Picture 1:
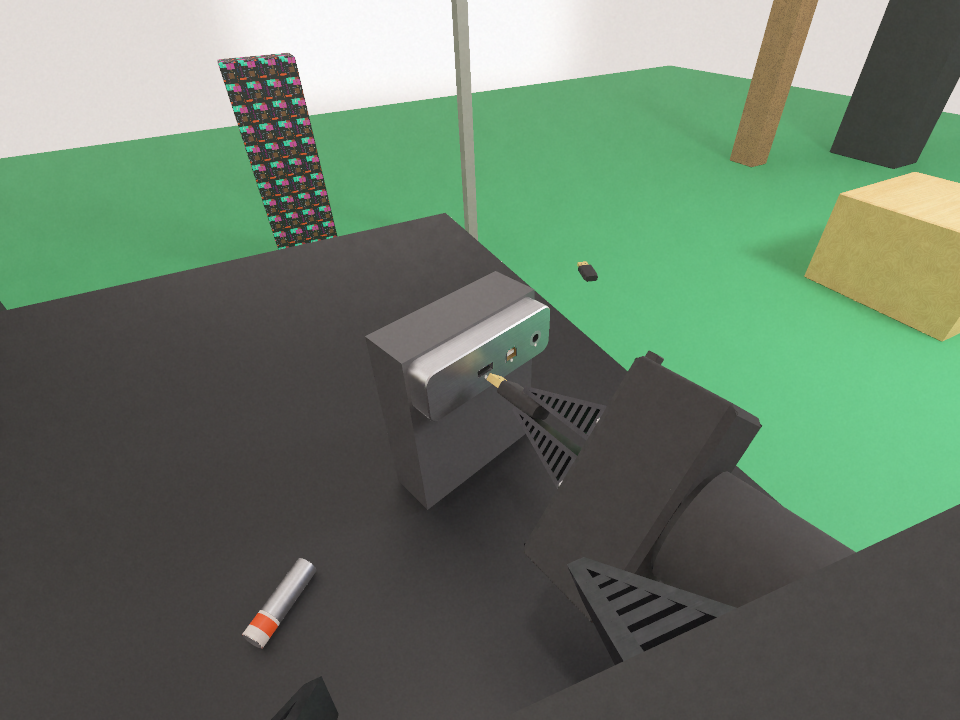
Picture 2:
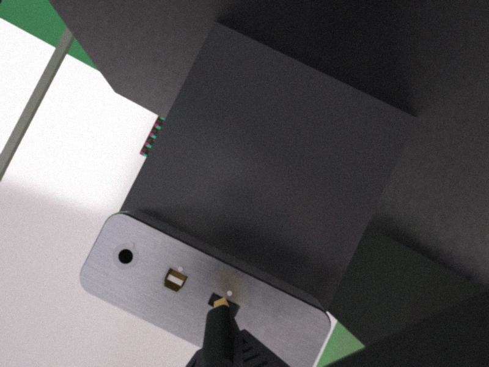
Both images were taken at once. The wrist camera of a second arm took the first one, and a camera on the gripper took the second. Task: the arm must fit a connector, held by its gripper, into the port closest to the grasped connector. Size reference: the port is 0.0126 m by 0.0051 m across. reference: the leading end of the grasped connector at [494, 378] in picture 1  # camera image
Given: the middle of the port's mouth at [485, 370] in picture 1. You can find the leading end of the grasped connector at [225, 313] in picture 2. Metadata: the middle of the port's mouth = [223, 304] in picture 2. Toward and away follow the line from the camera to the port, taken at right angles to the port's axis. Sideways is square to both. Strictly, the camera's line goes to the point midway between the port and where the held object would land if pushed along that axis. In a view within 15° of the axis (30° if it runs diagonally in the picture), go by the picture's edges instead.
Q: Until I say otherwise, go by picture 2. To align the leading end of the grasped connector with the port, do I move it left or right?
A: Left
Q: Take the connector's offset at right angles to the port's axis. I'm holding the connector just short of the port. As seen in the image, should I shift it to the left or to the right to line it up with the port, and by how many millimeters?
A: To the left, 1 mm
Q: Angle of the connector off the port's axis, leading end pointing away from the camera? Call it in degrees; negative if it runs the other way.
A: -3
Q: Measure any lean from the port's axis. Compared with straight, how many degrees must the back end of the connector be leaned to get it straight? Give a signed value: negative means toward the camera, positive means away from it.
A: -3°
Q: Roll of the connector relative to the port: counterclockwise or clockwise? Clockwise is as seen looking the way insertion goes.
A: Clockwise
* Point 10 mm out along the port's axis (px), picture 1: [497, 377]
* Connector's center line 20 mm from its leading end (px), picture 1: [516, 394]
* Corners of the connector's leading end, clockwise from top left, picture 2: [214, 301], [224, 296], [237, 325], [226, 330]
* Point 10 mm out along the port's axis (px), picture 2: [222, 314]
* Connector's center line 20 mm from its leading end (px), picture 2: [226, 342]
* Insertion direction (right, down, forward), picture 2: [0.00, 0.04, 1.00]
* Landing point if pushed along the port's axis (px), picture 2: [226, 304]
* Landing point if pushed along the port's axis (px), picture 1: [484, 371]
